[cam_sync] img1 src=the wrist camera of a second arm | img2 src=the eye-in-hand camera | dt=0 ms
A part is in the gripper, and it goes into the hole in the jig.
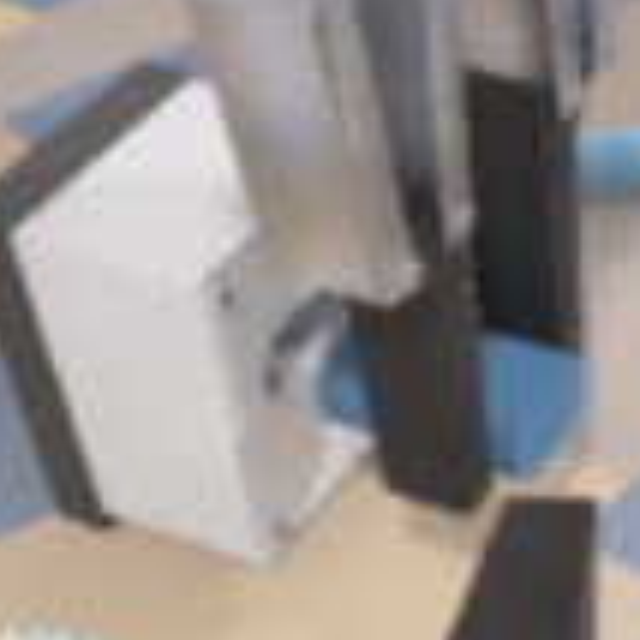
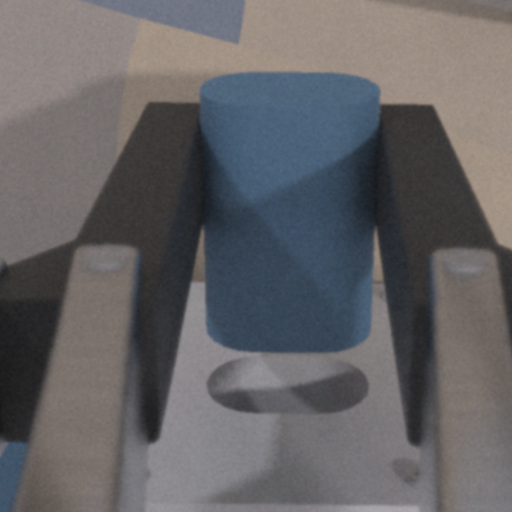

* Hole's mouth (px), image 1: (305, 345)
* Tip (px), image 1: (356, 360)
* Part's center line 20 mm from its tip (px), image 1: (454, 390)
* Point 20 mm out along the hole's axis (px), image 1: (401, 373)
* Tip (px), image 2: (288, 325)
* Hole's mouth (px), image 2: (287, 383)
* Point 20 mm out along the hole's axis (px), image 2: (288, 273)
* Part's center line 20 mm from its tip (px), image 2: (289, 209)
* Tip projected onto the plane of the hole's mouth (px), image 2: (288, 383)
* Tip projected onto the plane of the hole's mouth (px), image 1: (305, 345)
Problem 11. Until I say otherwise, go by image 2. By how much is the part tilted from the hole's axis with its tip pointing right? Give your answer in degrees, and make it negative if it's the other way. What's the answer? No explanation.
0
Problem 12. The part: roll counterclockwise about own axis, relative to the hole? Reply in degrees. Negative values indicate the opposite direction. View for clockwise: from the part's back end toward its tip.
0
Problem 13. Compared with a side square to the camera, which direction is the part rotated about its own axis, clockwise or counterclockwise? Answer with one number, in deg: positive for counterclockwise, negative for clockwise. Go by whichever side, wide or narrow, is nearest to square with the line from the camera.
0
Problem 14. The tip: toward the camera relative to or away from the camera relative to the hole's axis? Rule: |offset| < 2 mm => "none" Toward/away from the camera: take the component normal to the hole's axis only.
none
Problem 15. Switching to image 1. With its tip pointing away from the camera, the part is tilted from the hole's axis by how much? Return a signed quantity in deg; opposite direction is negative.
0
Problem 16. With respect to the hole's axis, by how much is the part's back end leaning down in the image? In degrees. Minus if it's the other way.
0
